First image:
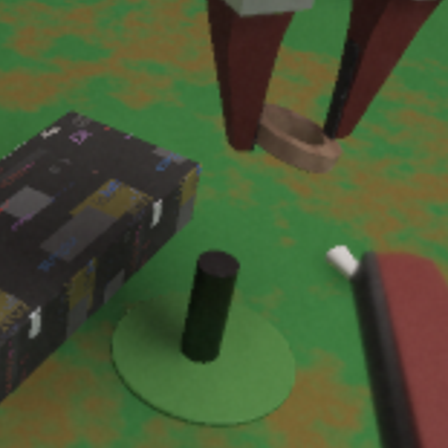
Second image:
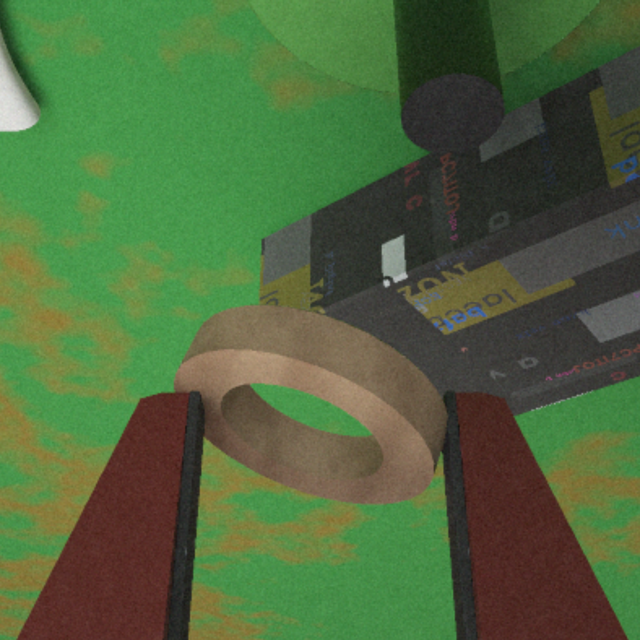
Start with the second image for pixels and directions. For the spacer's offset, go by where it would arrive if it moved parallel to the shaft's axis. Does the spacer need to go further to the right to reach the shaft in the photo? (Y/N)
Y
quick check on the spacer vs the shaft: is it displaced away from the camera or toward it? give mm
away from the camera, 1.6 mm
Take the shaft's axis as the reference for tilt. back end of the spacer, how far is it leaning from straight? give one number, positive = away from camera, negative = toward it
-2°
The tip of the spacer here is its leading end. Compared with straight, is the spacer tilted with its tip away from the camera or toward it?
It's tilted with its tip away from the camera.
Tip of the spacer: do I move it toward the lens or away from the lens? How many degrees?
Toward the lens, 2°
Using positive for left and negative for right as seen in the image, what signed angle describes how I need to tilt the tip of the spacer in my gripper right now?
19°
